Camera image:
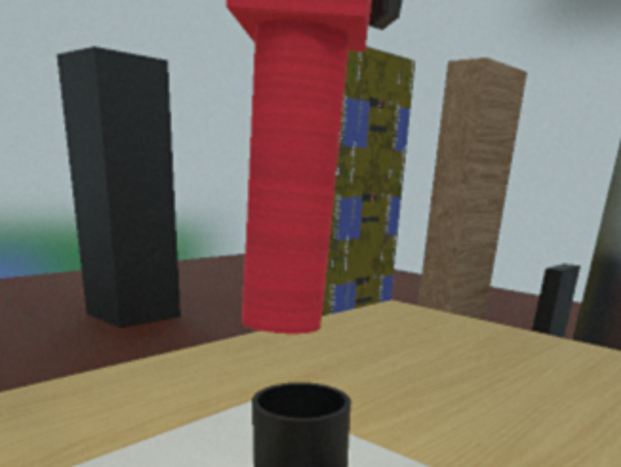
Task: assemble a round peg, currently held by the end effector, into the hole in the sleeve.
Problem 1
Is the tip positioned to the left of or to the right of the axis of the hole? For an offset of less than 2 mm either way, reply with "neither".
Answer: Left
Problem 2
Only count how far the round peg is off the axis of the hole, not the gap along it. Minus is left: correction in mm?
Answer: 5 mm
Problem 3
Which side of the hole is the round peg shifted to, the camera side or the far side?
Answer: The far side, 16 mm.
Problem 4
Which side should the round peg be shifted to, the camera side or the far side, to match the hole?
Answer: The camera side, 16 mm.
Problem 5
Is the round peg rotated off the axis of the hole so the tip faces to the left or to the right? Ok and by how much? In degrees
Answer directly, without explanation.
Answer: Left, 4°
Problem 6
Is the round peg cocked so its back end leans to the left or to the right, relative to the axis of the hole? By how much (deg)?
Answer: Right, 4°
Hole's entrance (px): (301, 399)
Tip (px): (281, 323)
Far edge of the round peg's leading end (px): (282, 314)
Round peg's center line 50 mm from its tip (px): (297, 104)
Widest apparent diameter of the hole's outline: 88 px
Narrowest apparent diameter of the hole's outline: 34 px
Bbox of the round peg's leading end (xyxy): [241, 314, 320, 334]
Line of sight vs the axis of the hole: 67°
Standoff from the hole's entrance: 15 mm
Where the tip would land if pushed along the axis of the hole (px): (281, 377)
